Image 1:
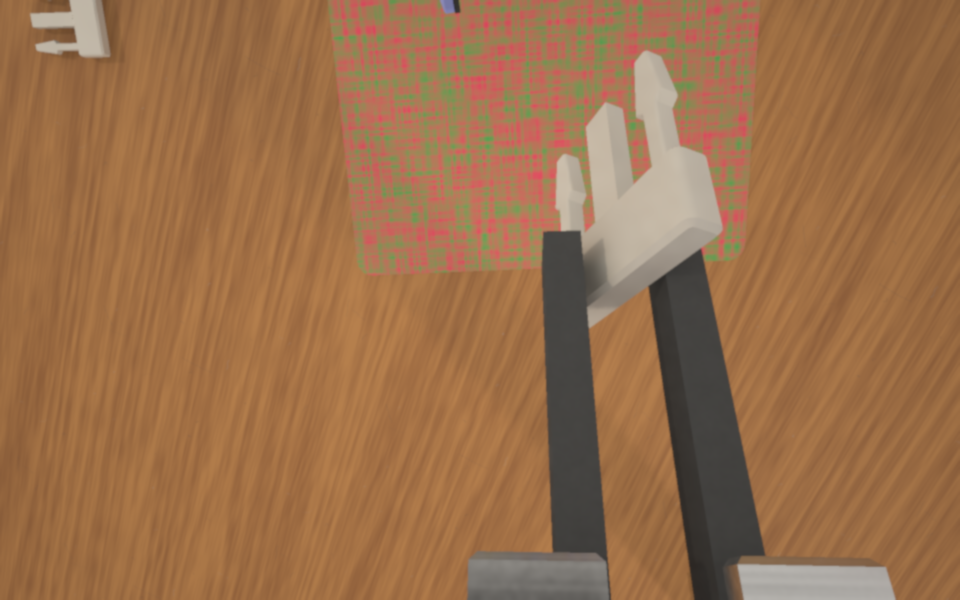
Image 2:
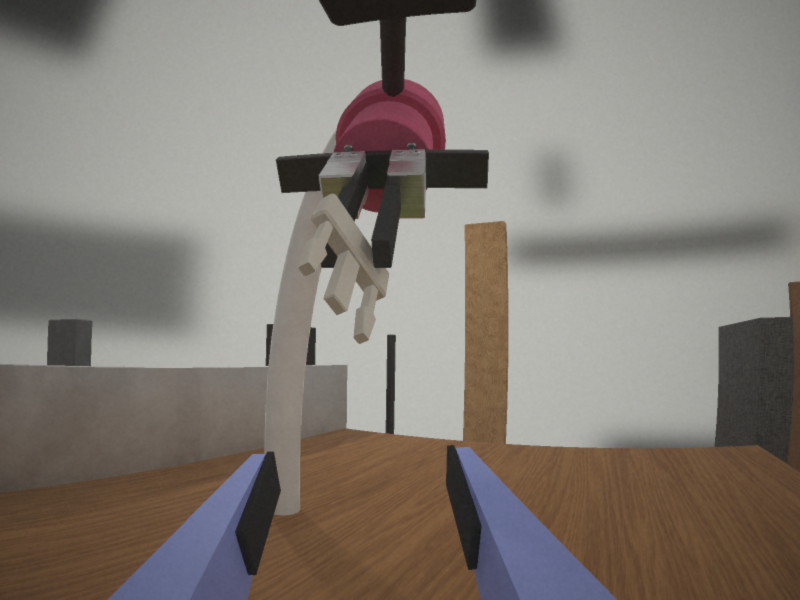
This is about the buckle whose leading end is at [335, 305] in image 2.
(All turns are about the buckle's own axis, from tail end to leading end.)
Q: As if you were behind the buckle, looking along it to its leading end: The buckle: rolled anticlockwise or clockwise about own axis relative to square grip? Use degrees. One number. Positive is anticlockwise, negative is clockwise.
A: -27

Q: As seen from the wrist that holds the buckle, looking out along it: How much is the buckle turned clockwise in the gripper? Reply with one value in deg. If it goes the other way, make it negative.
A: 27

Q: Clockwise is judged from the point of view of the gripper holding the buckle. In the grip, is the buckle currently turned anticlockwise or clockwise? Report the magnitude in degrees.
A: 27° clockwise
